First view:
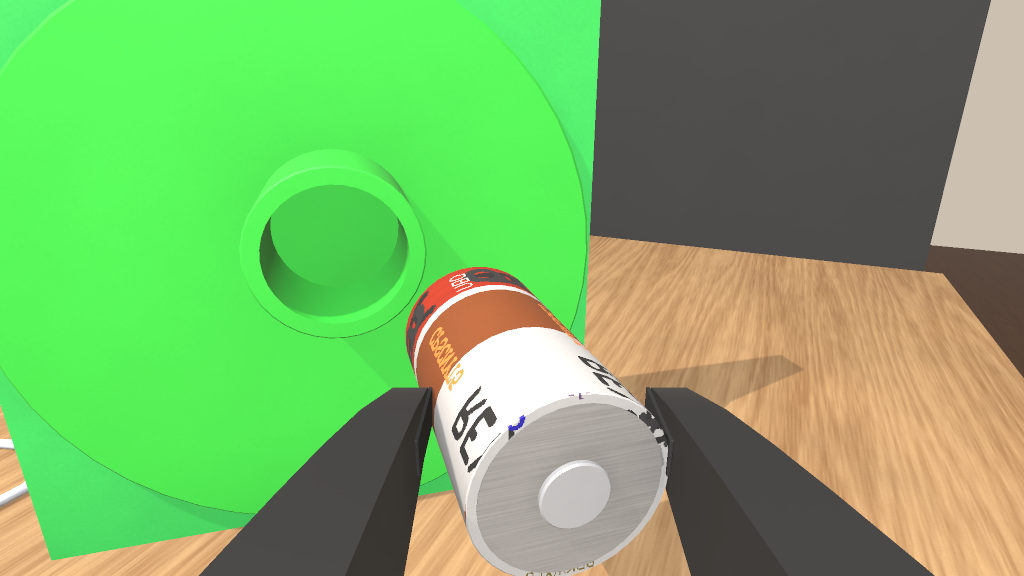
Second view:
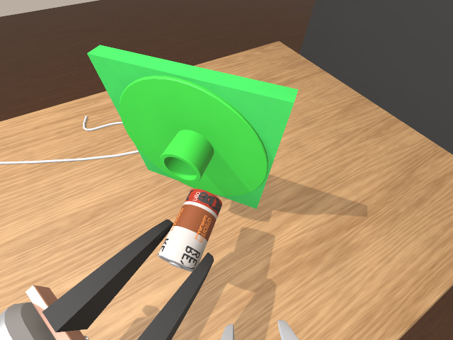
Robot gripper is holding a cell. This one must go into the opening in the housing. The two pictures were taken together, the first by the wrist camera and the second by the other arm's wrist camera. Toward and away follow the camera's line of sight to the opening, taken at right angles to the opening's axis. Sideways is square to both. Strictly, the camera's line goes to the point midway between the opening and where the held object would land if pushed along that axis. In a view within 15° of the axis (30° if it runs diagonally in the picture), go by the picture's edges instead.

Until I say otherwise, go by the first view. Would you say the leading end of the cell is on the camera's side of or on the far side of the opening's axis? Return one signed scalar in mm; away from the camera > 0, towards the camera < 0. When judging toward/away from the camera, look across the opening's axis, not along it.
24.6
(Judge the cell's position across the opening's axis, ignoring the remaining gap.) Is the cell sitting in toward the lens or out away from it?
out
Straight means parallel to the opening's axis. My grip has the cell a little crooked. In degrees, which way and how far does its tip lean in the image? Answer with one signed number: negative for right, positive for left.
2°
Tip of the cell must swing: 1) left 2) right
2
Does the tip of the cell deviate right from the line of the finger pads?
no
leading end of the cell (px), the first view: (474, 331)
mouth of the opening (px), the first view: (336, 256)
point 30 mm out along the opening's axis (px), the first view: (338, 301)
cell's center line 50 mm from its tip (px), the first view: (547, 450)
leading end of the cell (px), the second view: (206, 198)
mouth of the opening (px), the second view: (180, 169)
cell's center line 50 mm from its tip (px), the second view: (182, 250)
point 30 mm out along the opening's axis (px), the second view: (163, 196)
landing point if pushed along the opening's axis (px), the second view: (210, 189)
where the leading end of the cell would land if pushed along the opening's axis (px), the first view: (465, 315)
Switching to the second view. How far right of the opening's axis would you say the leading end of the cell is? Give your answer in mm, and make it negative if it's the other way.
34.4
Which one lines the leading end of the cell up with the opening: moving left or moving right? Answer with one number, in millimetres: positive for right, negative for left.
-34.4
